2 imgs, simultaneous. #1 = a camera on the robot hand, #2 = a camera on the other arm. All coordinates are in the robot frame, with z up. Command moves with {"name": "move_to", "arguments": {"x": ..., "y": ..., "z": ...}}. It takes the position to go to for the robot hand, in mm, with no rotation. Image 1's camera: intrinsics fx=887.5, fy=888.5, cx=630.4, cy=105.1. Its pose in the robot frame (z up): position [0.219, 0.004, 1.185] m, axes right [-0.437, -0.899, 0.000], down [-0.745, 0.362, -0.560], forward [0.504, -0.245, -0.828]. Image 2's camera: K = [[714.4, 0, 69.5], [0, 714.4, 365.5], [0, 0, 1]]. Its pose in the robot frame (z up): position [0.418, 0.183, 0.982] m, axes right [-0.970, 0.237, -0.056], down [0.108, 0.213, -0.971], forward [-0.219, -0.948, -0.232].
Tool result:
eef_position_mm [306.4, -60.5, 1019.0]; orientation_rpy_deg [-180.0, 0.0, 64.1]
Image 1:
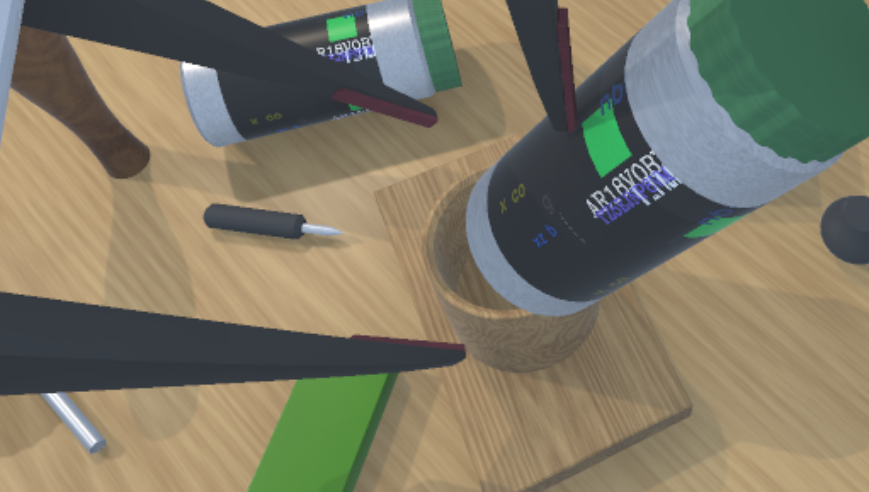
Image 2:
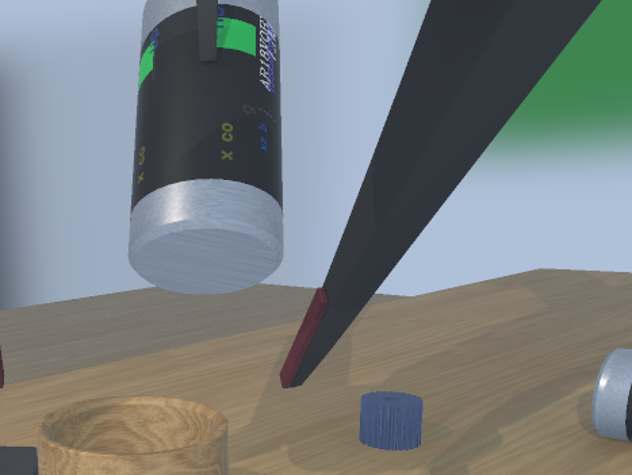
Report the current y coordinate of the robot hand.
-60.5 mm
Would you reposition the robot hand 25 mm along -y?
{"name": "move_to", "arguments": {"x": 306.4, "y": -85.5, "z": 1019.0}}
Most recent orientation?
[-180.0, 0.0, 64.1]
